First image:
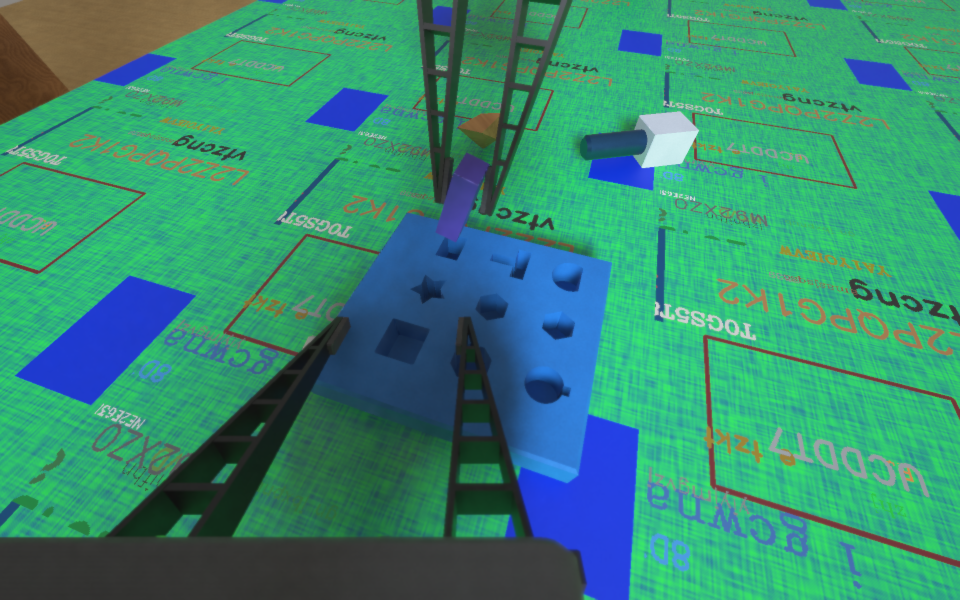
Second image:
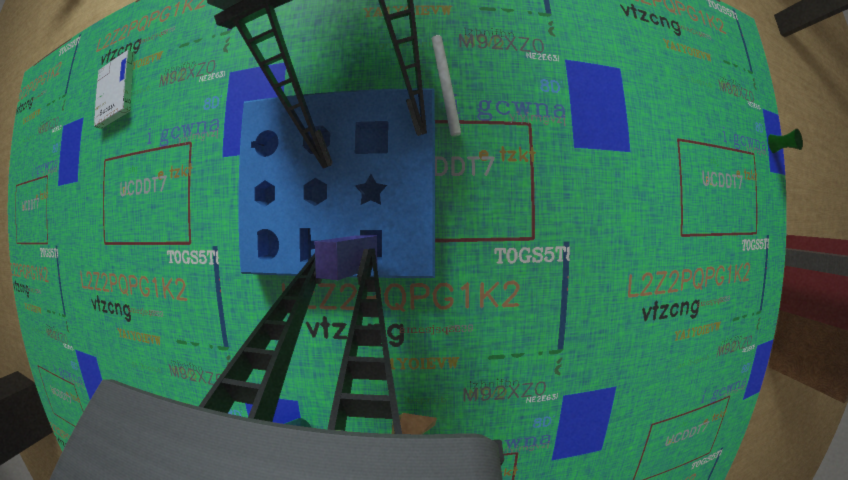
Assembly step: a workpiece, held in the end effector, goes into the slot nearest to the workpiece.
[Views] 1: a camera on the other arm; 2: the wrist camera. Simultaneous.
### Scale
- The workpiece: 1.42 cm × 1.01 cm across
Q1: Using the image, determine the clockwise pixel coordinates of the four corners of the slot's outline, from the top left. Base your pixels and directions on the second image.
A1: [359, 230], [381, 230], [382, 260], [360, 260]

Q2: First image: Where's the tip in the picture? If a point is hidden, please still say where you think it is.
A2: [451, 227]

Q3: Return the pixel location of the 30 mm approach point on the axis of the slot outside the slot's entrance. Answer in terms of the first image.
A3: [447, 195]

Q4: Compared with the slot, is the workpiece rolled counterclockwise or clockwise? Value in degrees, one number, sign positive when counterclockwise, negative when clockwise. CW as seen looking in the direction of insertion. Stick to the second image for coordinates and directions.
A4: 0

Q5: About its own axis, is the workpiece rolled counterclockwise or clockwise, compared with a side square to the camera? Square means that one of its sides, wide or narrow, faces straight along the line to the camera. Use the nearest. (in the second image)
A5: Clockwise

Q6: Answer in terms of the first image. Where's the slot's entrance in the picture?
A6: [451, 246]

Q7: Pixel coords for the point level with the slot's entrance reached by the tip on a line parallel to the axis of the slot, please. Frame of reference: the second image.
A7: [371, 248]

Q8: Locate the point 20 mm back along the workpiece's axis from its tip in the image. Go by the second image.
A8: [345, 256]

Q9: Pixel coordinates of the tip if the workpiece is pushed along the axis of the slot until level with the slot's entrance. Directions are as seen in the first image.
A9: [452, 244]

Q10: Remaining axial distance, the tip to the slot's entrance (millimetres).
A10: 11.2 mm

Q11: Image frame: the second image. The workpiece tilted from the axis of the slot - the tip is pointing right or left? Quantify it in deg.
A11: 18 degrees right

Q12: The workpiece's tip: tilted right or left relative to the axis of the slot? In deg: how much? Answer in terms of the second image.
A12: 18 degrees right

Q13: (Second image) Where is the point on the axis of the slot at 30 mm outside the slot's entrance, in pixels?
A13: [359, 252]

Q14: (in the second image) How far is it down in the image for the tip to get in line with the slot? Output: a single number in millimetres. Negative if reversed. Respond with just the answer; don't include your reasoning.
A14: -1.5

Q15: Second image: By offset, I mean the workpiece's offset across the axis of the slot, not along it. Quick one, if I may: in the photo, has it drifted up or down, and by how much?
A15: Down, 1.5 mm

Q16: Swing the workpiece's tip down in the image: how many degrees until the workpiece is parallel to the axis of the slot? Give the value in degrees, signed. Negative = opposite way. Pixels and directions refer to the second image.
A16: 0

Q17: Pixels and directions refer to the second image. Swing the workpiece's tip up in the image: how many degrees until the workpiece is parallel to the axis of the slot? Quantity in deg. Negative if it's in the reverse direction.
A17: 0

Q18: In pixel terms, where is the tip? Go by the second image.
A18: [367, 250]

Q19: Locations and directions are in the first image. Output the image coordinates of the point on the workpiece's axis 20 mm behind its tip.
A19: [462, 195]

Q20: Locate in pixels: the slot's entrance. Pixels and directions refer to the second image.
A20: [371, 245]
